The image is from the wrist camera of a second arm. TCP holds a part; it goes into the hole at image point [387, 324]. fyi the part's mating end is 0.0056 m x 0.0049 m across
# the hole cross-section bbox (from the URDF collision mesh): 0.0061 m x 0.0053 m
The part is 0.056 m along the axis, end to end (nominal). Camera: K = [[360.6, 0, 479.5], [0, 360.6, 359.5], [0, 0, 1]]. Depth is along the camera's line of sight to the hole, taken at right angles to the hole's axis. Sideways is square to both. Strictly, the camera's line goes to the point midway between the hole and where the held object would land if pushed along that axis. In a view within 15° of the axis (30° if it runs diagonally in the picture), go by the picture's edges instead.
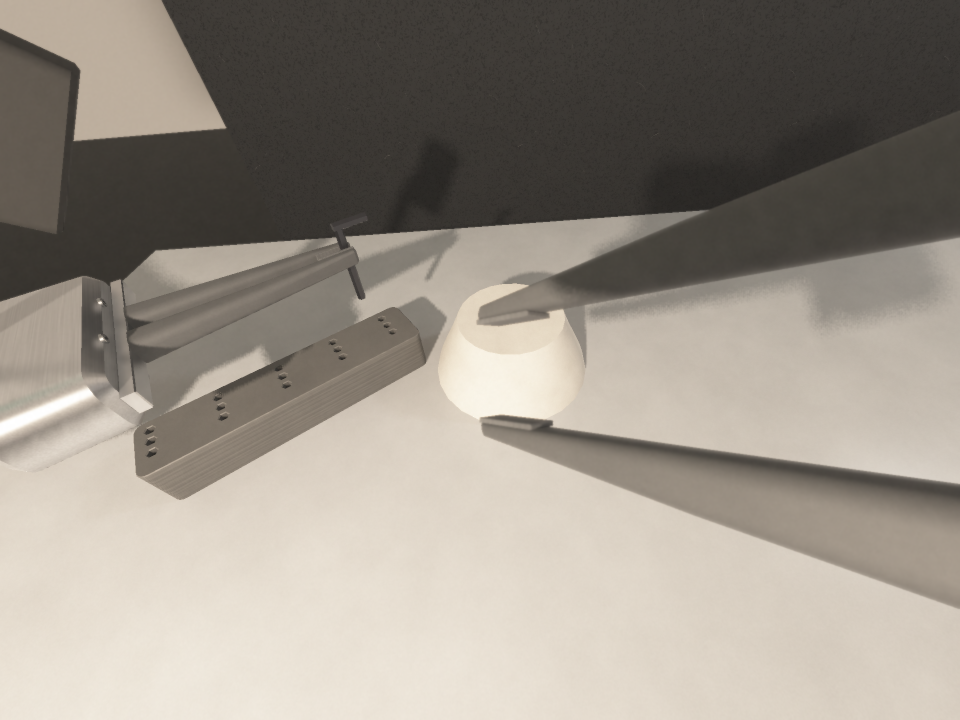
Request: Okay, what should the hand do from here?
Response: Move the part 10.2 mm right and 2.1 mm to the far side. Then slide it straight in.
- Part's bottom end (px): (362, 297)
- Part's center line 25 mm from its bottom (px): (351, 267)
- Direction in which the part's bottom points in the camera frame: [0.04, 0.67, 0.74]
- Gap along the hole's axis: 31.8 mm
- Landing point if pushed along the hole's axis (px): (374, 330)
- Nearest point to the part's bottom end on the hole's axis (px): (375, 291)
